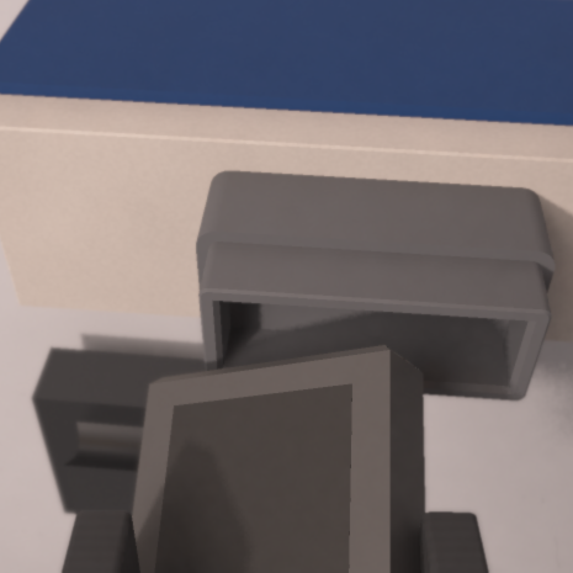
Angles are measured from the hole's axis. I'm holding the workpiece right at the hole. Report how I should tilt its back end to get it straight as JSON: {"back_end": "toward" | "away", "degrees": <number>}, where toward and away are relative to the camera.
{"back_end": "toward", "degrees": 22}
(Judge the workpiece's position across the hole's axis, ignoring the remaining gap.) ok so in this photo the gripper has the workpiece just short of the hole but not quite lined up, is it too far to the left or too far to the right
too far to the left
